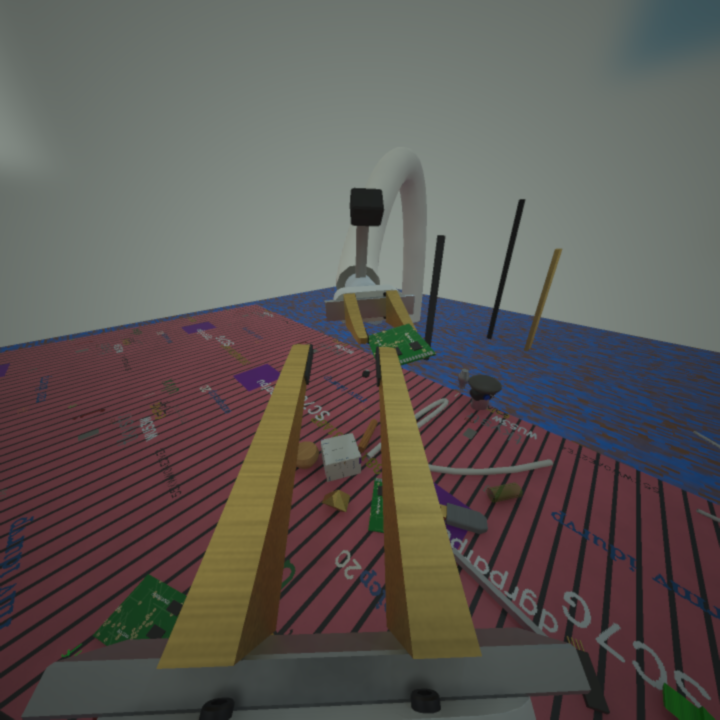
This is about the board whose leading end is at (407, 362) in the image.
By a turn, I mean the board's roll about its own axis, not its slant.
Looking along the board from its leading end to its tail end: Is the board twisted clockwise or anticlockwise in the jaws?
Anticlockwise
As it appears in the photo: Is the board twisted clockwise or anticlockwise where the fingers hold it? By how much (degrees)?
Anticlockwise, 12°
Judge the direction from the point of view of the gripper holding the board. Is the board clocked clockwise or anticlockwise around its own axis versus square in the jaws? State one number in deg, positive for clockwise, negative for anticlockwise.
12
